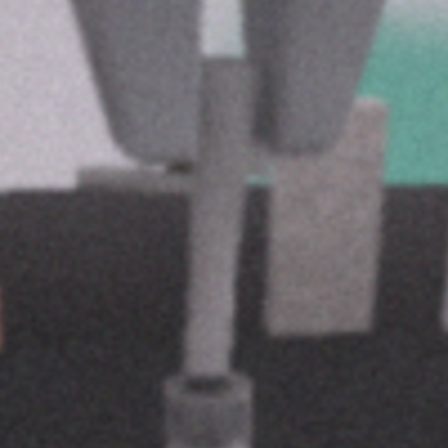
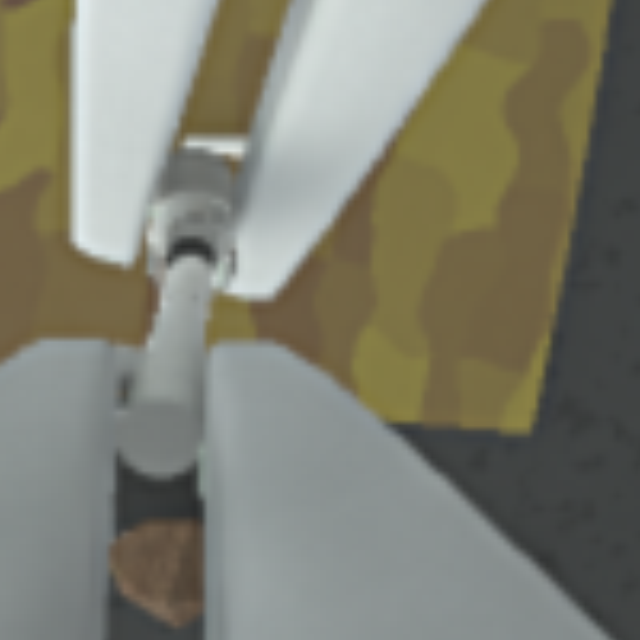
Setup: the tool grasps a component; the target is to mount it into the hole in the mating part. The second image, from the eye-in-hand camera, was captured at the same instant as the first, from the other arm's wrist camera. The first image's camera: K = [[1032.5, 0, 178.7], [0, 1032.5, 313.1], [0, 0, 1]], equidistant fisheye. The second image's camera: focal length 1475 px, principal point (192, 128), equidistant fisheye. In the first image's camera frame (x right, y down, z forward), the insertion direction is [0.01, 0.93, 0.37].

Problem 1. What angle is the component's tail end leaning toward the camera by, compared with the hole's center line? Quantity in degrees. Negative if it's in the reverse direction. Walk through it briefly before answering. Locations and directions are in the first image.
Tip at (206, 367)
20 mm back along its center line: (218, 165)
If it were straight, that would be at (207, 167)
The difference has a component of 2.3 px away from the camera
At about 2.54 px/mm, that's 2.3 / 2.54 = 0.9 mm
Its tail end leans asin(0.9 / 20) = 3° that way, so its tip points toward the camera
Final answer: -3
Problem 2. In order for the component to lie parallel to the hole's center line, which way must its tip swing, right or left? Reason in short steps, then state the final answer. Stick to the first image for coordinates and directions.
Tip at (206, 367)
20 mm back along its center line: (218, 165)
If it were straight, that would be at (207, 167)
The difference has a component of 11.8 px right
At about 10.92 px/mm, that's 11.8 / 10.92 = 1.1 mm
Its tail end leans asin(1.1 / 20) = 3° that way, so its tip points left
Final answer: Right
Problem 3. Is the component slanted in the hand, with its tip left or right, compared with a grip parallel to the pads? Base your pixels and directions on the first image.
Left
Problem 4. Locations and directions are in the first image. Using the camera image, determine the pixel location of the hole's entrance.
(208, 383)
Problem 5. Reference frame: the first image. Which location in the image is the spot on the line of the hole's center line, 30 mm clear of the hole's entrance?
(209, 74)
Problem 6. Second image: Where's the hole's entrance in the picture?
(191, 261)
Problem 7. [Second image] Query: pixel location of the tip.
(190, 276)
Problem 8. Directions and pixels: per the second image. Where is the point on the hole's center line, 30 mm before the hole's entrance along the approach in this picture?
(186, 408)
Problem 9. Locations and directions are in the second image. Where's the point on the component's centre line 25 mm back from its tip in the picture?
(165, 406)
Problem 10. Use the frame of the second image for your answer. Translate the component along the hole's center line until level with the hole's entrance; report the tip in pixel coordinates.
(190, 271)
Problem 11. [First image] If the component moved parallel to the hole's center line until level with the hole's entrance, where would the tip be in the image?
(206, 379)
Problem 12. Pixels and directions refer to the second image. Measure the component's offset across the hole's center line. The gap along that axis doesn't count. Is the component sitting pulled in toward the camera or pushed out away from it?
Pushed out away from the camera, 1.1 mm.
